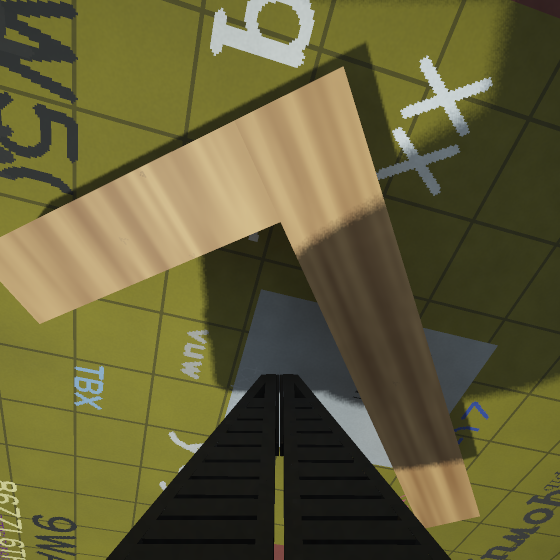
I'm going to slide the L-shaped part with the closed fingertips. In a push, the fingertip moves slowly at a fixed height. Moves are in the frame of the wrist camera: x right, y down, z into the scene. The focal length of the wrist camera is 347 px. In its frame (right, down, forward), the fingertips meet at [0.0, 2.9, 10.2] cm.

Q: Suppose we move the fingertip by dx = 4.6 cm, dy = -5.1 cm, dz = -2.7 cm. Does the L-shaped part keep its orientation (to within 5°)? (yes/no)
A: no
